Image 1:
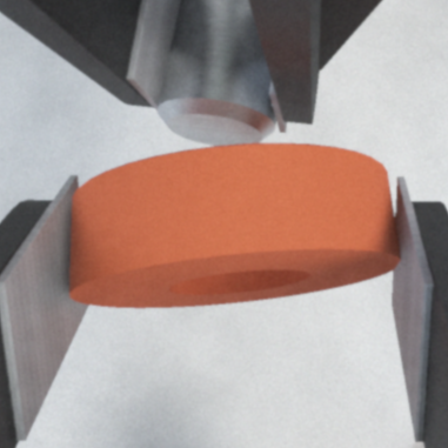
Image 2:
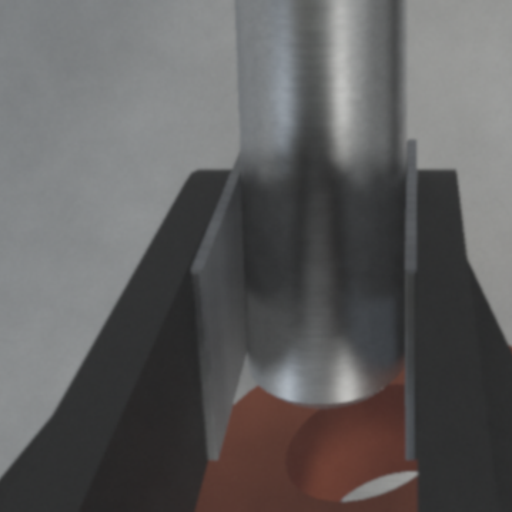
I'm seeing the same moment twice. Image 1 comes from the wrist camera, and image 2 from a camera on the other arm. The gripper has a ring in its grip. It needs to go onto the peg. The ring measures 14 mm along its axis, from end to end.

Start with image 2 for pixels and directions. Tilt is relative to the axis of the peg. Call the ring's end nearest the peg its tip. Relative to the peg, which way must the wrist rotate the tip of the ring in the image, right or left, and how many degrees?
Right, 13 degrees
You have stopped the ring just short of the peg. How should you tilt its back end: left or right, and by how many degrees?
Left, 13°
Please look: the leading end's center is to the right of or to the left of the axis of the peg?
Right
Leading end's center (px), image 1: (234, 192)
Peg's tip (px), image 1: (214, 131)
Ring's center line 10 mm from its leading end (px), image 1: (238, 254)
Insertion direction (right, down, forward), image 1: [0.11, -0.90, 0.42]
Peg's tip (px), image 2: (328, 368)
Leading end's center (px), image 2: (367, 437)
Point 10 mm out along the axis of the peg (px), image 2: (329, 438)
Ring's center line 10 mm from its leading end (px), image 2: (385, 503)
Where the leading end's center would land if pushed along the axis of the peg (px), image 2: (367, 367)
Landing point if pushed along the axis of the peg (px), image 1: (243, 135)
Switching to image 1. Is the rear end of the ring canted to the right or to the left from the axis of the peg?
Right
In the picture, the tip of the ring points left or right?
left
